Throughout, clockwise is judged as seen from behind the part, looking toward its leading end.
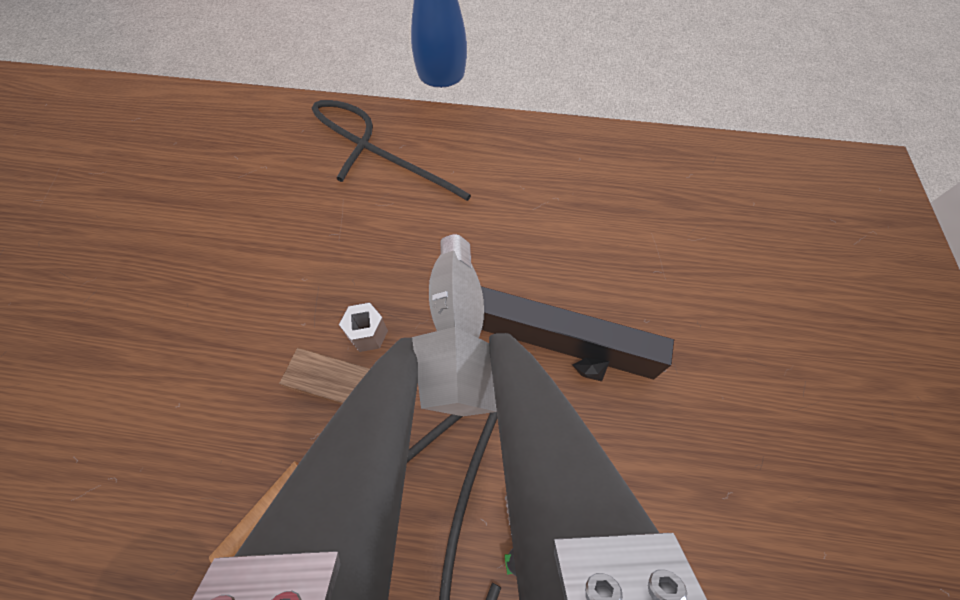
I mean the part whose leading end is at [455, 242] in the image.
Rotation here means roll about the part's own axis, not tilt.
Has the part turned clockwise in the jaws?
No

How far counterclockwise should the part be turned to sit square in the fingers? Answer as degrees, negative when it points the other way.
-31
